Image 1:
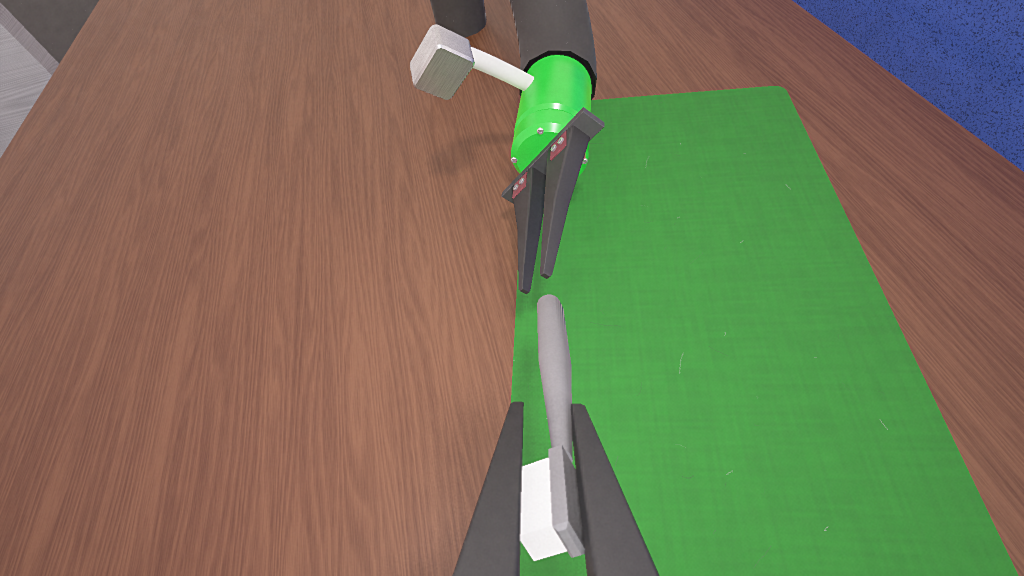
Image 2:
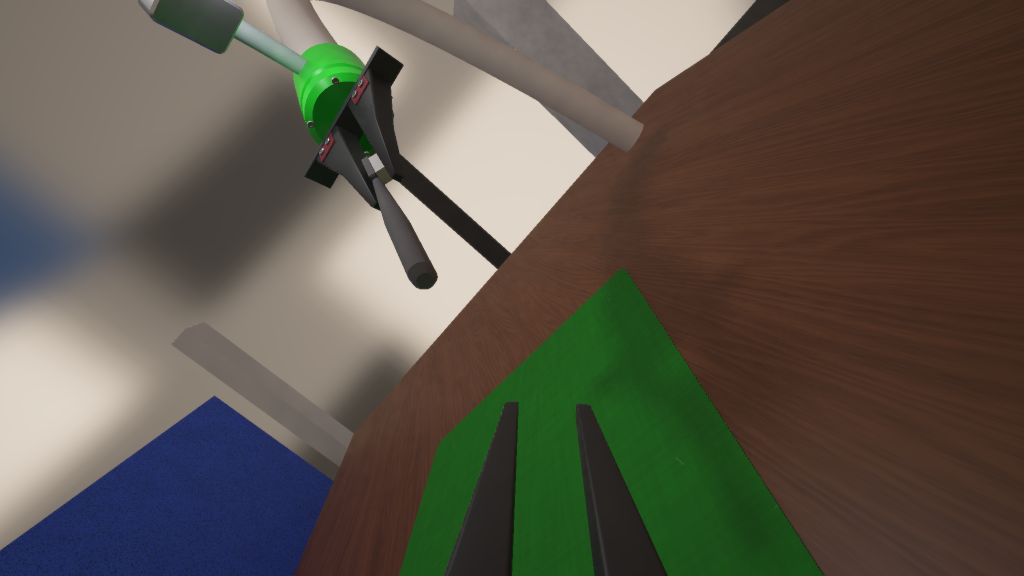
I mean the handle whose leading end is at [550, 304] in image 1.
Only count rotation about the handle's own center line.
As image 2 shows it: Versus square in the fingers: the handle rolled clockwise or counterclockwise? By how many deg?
clockwise, 26°
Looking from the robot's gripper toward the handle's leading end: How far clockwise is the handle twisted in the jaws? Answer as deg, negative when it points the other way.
-26
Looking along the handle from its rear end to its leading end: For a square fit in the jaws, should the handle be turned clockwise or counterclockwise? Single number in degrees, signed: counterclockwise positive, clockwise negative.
-26
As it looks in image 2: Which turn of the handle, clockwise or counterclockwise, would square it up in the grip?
counterclockwise
